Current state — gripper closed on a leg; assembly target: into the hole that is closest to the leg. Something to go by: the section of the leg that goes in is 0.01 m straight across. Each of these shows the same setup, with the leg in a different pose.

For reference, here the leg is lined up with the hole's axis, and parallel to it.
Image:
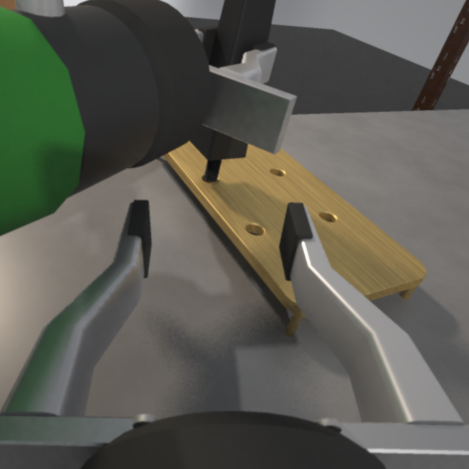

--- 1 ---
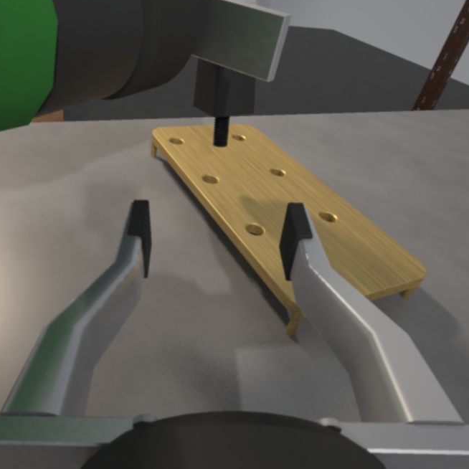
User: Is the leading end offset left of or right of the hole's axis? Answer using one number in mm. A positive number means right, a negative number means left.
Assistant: +1.3
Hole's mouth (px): (210, 178)
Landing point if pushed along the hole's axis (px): (212, 180)

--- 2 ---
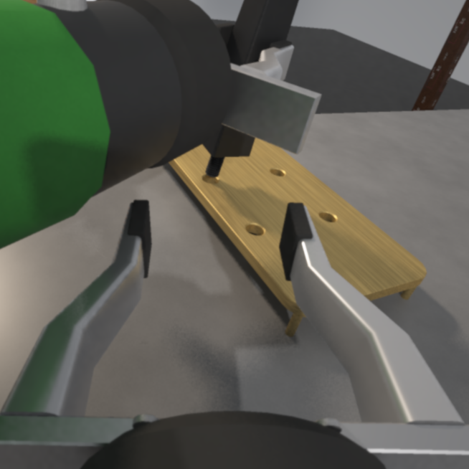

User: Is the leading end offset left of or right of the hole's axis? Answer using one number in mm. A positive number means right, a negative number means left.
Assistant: +0.1
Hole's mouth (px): (210, 178)
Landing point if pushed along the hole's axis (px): (210, 178)

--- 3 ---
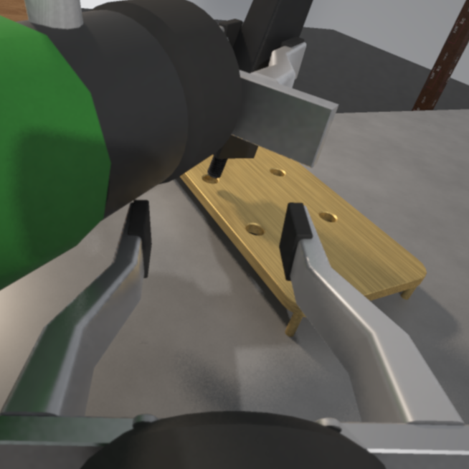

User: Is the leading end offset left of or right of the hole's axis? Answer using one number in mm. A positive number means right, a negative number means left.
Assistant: +1.6
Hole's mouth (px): (210, 178)
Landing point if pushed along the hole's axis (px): (211, 186)

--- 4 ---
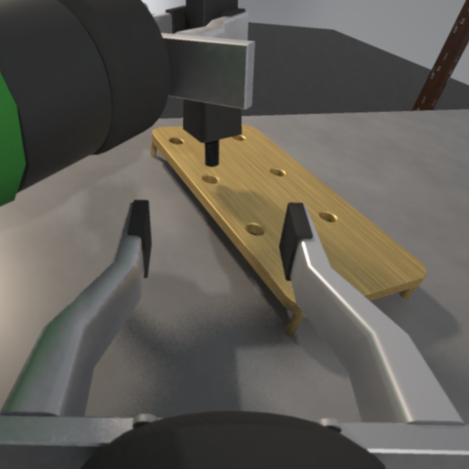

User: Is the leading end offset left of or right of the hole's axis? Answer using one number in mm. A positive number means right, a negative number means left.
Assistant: -1.2
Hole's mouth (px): (210, 178)
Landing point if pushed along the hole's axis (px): (208, 180)

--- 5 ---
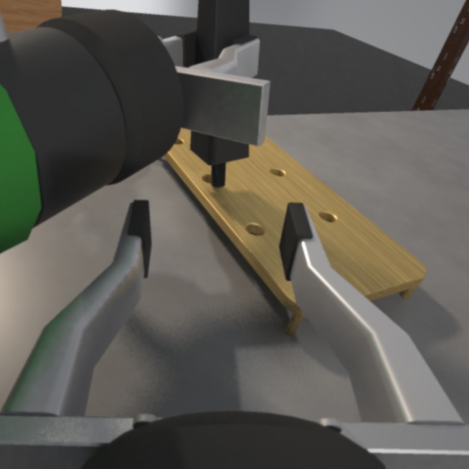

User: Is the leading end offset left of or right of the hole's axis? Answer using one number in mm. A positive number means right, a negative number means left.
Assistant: +5.9
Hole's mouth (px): (210, 178)
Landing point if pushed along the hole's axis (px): (217, 187)

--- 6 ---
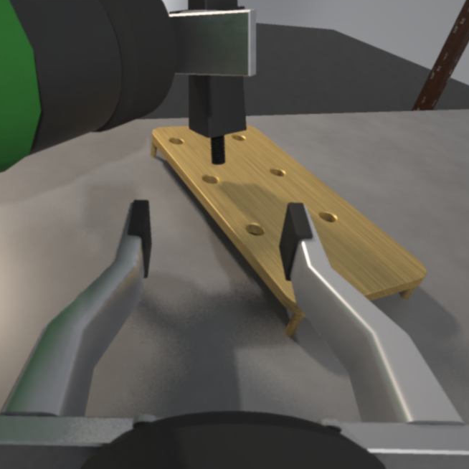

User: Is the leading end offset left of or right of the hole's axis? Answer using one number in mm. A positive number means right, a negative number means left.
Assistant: +2.9
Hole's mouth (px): (210, 178)
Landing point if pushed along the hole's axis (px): (215, 177)
